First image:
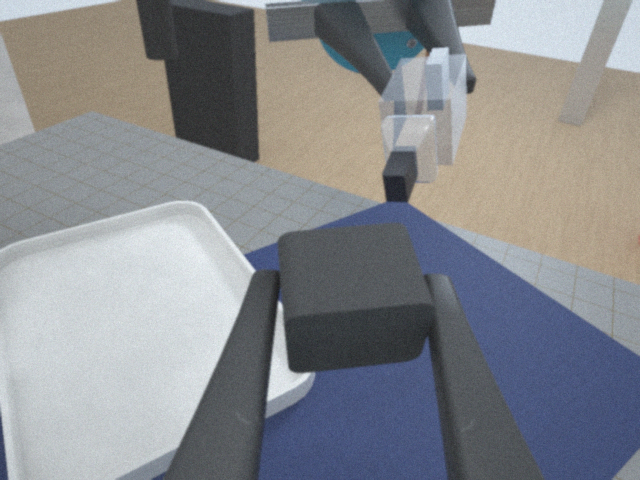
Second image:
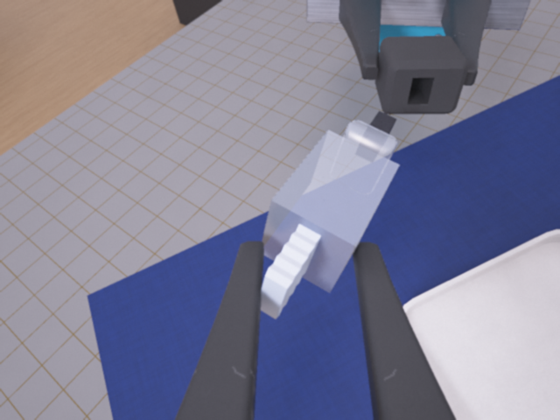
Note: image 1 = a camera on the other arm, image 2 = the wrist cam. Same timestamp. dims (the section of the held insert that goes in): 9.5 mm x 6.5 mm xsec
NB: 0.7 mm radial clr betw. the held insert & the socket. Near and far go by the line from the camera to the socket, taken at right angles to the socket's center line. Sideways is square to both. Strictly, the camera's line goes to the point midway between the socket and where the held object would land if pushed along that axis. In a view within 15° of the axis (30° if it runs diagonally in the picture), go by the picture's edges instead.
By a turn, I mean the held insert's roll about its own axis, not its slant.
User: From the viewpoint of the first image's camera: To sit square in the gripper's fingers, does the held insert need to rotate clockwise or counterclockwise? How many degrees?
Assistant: 11° clockwise

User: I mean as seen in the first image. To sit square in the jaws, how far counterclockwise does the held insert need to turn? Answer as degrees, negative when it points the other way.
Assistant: -11

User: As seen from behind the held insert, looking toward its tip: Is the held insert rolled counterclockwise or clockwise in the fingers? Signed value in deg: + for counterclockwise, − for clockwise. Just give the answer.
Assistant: -11
